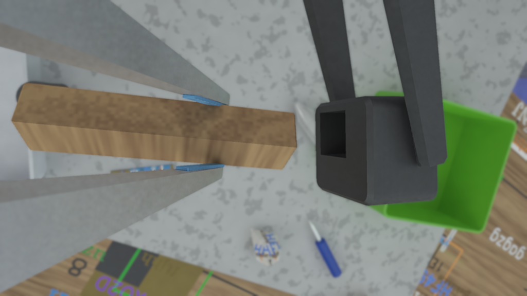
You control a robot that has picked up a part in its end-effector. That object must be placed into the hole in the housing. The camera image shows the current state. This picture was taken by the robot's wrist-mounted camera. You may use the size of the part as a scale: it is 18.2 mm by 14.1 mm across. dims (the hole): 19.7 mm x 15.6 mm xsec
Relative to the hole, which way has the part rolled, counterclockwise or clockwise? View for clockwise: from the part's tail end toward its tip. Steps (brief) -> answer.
Across its tip, its midline runs from x=288, y=127 to x=290, y=157
Matched to the hole, that would run from x=290, y=124 to x=287, y=159
So it's rolled about 30° counterclockwise
Final answer: Counterclockwise

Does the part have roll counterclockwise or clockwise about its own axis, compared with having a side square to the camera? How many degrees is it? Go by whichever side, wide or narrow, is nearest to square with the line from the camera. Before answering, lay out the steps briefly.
Across its tip, its midline runs from x=288, y=127 to x=290, y=157
Square to the camera, that would run from x=290, y=124 to x=287, y=159
So it's rolled about 30° counterclockwise
Final answer: 30° counterclockwise

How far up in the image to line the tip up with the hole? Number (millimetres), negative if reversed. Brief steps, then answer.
Tip at x=289, y=142, hole at x=332, y=134
Gap along the axis ≈ 11.7 mm
Pushed straight in, it lands at x=318, y=141
Its miss has a component of 7.0 px down in the image
Scale that way ≈ 2.76 px/mm
Offset = 7.0 / 2.76 = 2.5 mm
Final answer: 2.5

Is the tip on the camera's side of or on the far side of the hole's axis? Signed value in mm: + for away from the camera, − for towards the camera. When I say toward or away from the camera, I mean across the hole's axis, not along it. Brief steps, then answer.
Tip at x=289, y=142, hole at x=332, y=134
Gap along the axis ≈ 11.7 mm
Pushed straight in, it lands at x=318, y=141
Its miss has a component of 13.6 px away from the camera
Scale that way ≈ 1.18 px/mm
Offset = 13.6 / 1.18 = 11.5 mm
Final answer: 11.5

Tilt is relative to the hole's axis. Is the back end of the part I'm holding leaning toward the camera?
No.

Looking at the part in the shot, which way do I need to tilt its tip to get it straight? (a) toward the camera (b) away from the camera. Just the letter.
b

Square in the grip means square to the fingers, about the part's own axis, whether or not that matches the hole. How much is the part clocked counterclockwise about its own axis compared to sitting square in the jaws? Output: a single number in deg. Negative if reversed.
30

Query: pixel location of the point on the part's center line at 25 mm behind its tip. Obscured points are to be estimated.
x=221, y=135

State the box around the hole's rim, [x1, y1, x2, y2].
[319, 110, 346, 158]

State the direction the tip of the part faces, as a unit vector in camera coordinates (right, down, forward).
[0.97, 0.09, 0.21]

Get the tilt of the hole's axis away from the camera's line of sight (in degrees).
64

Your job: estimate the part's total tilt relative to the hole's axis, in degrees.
8
